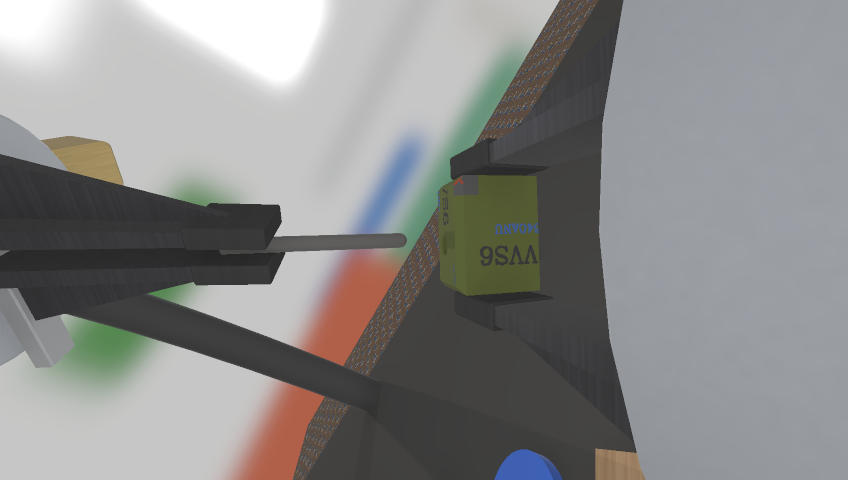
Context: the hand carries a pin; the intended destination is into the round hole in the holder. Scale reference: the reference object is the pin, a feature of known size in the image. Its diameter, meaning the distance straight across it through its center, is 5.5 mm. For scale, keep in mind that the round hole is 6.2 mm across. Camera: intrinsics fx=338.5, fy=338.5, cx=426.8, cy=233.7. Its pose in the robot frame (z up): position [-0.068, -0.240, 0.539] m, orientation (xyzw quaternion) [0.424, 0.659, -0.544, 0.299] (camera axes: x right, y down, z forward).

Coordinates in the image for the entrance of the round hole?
[444, 246]

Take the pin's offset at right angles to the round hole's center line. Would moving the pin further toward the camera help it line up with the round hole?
Yes

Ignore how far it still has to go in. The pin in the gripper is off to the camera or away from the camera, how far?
Away from the camera, 12.8 mm.

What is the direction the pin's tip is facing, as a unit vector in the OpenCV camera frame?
[0.97, -0.03, 0.23]

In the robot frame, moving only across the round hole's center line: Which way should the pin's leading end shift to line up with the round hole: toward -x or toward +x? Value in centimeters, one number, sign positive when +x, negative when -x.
0.14

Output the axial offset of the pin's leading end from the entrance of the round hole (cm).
1.06 cm

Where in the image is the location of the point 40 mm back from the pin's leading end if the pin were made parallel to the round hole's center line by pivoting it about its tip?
[292, 243]

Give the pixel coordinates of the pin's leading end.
[406, 240]

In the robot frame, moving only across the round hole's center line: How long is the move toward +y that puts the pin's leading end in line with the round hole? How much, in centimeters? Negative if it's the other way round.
1.30

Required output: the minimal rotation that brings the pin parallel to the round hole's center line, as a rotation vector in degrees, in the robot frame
[0, 0, 0]

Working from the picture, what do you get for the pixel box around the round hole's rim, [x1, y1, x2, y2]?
[441, 237, 446, 255]

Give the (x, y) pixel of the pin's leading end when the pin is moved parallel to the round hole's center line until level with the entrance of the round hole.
[434, 239]

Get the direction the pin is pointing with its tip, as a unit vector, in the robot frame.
[-0.49, 0.00, -0.87]
